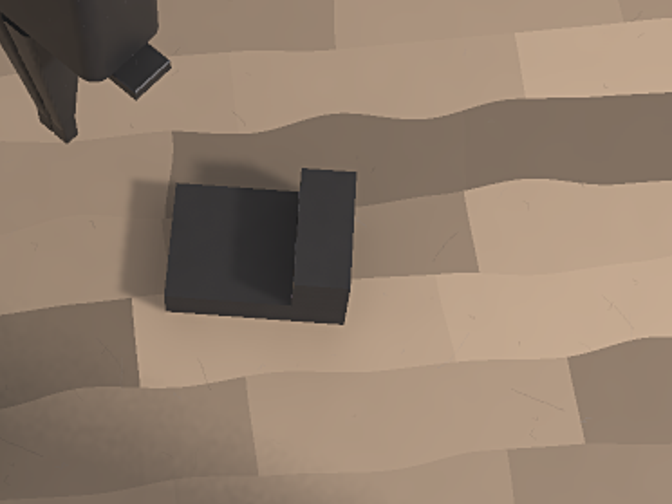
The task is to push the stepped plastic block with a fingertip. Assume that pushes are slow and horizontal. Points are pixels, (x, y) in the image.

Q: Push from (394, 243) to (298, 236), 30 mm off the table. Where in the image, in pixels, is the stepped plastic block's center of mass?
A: (277, 249)

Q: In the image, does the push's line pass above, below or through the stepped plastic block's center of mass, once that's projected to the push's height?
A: Through it

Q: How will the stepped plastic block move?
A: It slides along with almost no turn.
